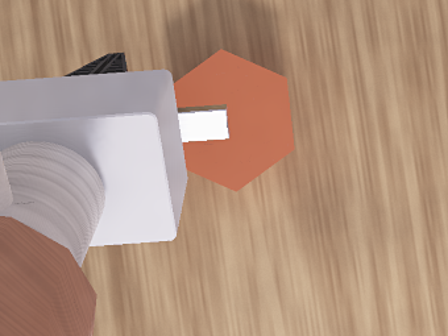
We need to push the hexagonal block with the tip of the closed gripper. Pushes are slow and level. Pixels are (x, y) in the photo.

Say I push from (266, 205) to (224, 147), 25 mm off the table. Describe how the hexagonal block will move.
It slides, and turns clockwise by about 20° (seen from above).
